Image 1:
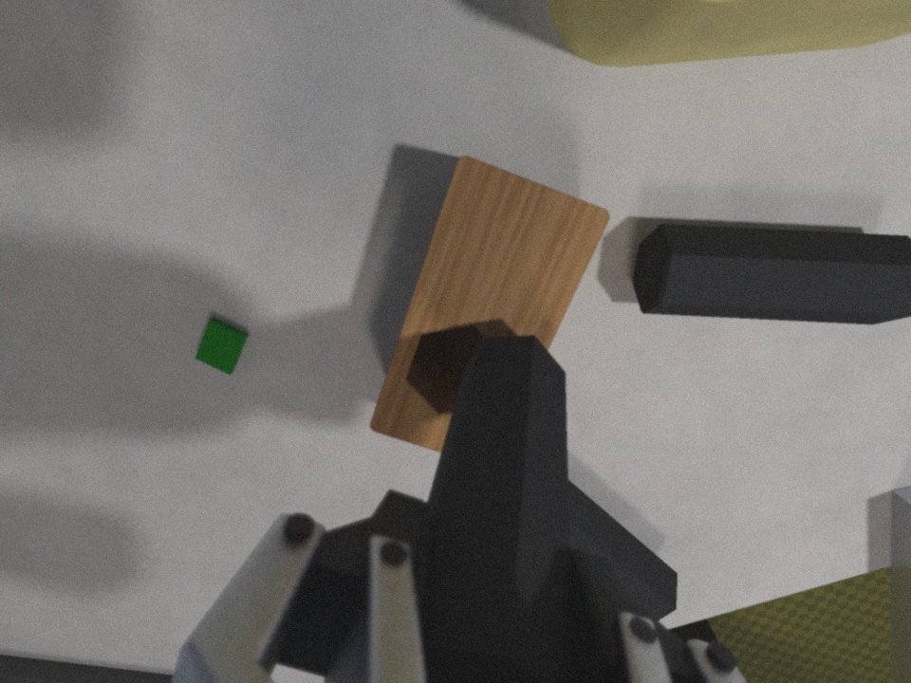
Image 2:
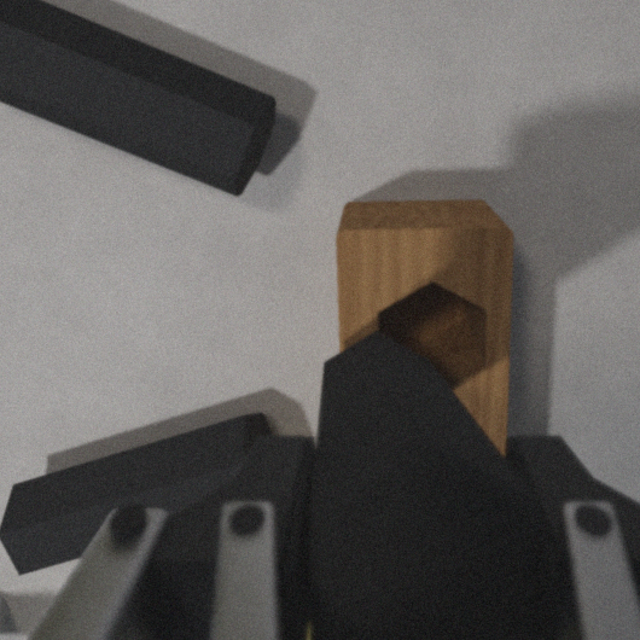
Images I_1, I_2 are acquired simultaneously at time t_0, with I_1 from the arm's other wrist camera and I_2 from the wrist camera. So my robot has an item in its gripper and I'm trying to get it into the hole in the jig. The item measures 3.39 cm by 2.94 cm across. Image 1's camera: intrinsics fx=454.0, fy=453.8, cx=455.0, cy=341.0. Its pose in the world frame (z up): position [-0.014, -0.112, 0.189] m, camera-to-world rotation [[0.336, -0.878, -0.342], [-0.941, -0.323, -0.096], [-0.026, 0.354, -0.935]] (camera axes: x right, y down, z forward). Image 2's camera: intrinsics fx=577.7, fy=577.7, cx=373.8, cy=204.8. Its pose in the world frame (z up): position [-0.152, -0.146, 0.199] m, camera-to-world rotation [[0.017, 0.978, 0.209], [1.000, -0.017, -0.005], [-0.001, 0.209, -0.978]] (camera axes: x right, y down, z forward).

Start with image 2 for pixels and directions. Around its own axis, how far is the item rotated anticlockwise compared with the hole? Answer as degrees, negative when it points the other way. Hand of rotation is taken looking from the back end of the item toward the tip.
-1.0

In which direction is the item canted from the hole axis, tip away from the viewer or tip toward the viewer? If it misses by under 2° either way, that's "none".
away

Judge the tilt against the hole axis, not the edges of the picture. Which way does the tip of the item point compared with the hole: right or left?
Left

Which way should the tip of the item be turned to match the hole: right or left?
Right

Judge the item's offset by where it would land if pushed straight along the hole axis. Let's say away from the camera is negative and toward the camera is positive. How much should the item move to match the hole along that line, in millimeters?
+9 mm

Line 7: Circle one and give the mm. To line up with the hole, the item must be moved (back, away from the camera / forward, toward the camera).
Forward, toward the camera, 9 mm
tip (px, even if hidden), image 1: (512, 371)
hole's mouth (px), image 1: (455, 371)
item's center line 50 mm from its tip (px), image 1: (496, 497)
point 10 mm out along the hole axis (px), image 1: (454, 384)
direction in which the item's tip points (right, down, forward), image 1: [0.18, -0.55, 0.81]
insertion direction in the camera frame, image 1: [0.03, -0.35, 0.93]
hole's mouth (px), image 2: (432, 341)
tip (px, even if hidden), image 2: (376, 390)
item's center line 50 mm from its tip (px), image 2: (394, 457)
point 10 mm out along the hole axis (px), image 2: (436, 357)
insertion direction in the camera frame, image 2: [0.00, -0.21, 0.98]
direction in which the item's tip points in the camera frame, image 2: [-0.07, 0.06, 1.00]
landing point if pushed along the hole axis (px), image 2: (376, 374)
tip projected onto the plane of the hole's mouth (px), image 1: (510, 361)

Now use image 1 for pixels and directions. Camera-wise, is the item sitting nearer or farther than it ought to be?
nearer

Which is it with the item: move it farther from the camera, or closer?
Move it farther from the camera, 3 mm.

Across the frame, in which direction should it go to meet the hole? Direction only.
left

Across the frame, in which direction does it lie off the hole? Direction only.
right
